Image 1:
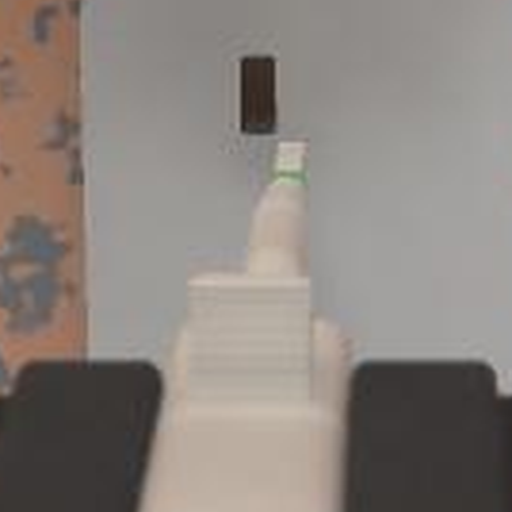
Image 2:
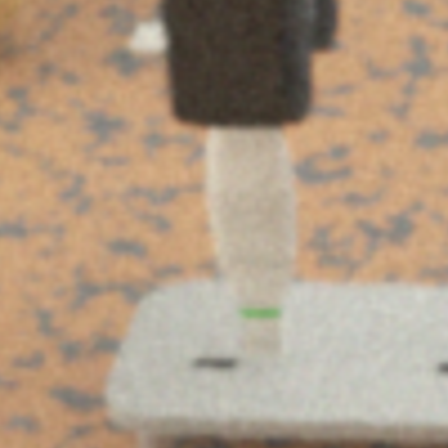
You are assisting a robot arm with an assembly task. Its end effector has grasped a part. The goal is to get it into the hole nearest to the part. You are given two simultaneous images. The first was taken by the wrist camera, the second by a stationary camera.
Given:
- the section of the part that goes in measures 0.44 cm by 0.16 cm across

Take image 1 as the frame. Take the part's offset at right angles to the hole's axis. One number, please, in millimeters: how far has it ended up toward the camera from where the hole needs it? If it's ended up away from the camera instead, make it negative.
-4.7 mm
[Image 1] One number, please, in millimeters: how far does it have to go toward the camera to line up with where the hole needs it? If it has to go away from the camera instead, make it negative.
+4.7 mm
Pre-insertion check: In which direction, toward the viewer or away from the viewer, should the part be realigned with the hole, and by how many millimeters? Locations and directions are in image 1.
Toward the viewer, 4.7 mm
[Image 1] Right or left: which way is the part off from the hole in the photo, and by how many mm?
Right, 2.8 mm
